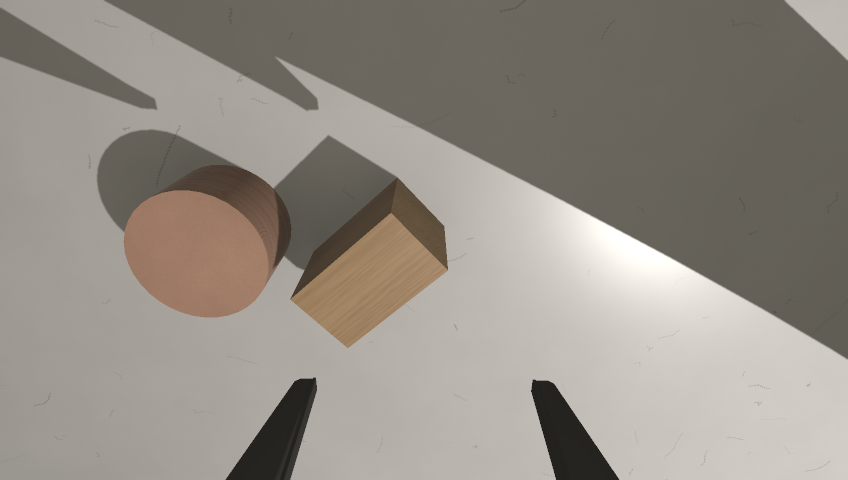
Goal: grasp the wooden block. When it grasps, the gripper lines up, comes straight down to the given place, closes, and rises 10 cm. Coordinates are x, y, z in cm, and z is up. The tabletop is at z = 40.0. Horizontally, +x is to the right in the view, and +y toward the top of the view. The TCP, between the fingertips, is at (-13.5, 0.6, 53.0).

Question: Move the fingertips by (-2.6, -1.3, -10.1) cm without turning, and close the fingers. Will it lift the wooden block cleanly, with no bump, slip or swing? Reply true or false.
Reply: true

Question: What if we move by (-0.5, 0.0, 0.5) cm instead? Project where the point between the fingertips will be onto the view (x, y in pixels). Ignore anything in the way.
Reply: (407, 395)

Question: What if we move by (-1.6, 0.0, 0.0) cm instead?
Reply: (369, 384)

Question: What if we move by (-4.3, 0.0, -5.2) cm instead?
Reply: (314, 291)

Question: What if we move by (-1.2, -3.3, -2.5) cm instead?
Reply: (391, 407)
